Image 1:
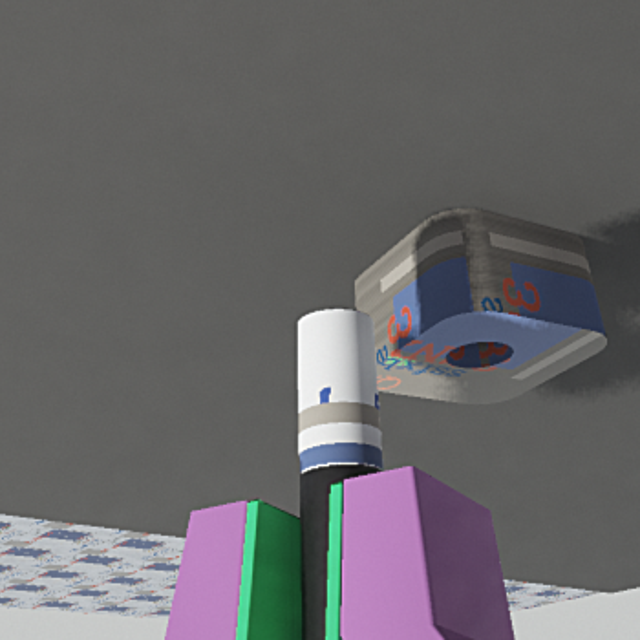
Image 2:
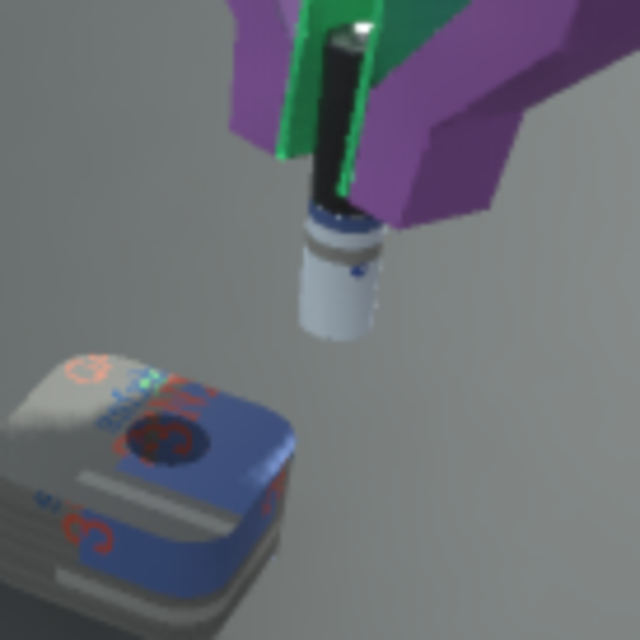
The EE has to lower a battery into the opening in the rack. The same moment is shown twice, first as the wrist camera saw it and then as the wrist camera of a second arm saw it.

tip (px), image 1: (335,321)
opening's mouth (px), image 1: (479,355)
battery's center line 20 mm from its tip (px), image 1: (341,474)
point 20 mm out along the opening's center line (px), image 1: (499,484)
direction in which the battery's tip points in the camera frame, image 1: [-0.03, -0.81, 0.59]
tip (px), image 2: (335,322)
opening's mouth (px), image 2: (167,439)
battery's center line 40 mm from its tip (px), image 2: (363,65)
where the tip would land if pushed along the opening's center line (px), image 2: (331,344)
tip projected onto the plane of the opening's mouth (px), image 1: (334,296)
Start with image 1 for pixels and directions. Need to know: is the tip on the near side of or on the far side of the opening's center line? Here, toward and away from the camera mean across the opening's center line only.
near side
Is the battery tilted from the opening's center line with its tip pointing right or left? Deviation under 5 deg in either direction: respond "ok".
ok
